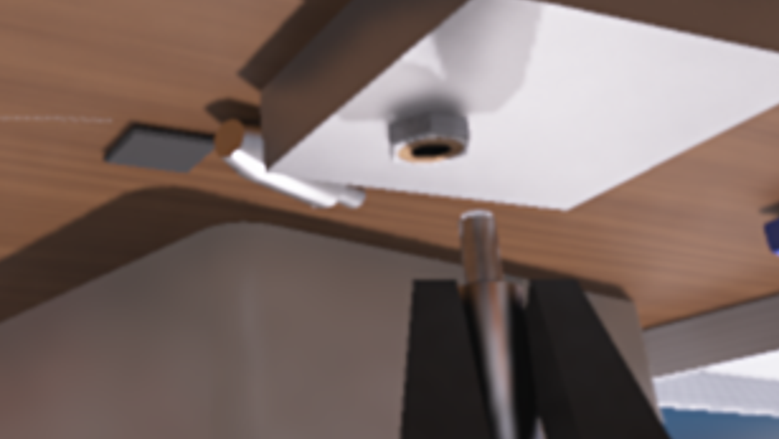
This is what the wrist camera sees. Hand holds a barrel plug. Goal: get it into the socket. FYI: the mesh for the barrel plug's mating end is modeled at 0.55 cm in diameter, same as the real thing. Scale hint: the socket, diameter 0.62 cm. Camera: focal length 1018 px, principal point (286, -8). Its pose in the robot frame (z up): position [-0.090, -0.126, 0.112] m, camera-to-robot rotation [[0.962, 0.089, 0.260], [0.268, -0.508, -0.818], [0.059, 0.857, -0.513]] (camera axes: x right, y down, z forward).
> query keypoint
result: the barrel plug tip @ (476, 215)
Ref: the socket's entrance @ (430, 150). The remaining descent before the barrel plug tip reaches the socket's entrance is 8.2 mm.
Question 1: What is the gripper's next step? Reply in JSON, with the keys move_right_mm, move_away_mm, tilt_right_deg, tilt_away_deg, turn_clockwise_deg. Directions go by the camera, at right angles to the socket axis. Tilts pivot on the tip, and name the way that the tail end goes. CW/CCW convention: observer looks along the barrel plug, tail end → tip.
{"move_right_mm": -5.2, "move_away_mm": -6.7, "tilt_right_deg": 2, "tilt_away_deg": 0, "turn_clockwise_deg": 0}

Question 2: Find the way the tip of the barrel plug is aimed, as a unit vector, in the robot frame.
[0.04, 0.02, -1.00]

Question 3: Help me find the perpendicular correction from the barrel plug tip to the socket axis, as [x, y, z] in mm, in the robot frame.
[-7.7, 3.6, 0.0]

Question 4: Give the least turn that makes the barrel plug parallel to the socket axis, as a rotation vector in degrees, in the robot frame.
[-1, 2, 0]

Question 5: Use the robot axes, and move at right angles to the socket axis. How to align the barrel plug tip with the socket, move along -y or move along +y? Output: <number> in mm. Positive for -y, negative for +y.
-4

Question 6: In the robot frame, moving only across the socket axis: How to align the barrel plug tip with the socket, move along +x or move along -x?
-x
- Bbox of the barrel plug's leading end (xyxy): [463, 210, 489, 219]
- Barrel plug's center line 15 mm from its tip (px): (488, 319)
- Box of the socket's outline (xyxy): [409, 142, 451, 158]
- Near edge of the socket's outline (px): (428, 143)
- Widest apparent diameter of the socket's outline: 42 px
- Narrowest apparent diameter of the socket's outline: 15 px
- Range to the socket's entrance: 15.2 cm
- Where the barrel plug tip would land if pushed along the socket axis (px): (468, 162)
